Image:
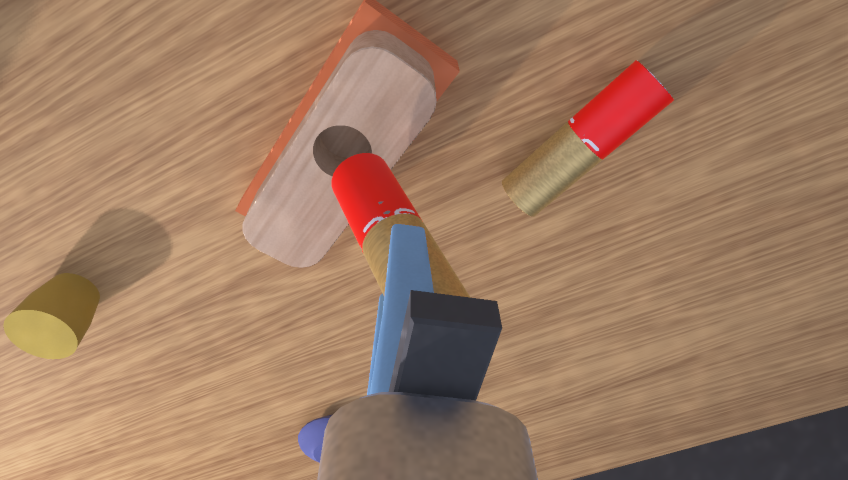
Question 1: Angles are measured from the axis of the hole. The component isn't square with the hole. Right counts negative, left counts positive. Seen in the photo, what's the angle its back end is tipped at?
-24°
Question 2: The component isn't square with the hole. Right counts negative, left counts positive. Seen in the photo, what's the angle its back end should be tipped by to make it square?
24°
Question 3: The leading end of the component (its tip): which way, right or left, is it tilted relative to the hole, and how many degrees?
Left, 24°
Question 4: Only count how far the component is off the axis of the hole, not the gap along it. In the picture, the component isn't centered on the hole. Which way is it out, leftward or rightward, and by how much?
Rightward, 8 mm
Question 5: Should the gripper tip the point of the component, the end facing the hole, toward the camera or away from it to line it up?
Away from it
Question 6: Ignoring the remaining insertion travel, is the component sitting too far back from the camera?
Yes.
